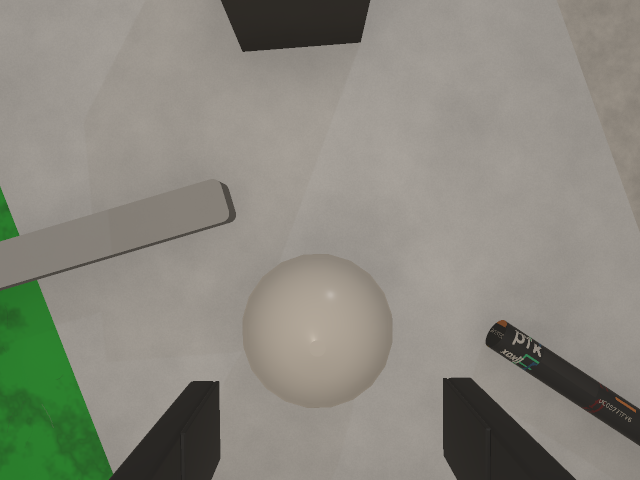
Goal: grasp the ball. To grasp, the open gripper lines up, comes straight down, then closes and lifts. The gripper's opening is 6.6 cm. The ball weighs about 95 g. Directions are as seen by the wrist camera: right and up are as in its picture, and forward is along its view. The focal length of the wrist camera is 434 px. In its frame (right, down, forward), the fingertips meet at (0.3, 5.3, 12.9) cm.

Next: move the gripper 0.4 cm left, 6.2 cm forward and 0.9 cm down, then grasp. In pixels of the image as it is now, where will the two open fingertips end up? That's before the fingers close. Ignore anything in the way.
(244, 382) and (394, 380)

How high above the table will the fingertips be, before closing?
3.9 cm

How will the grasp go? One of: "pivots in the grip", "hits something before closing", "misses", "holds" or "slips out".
holds

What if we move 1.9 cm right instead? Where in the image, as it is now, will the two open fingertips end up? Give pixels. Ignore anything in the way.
(285, 419) and (508, 416)
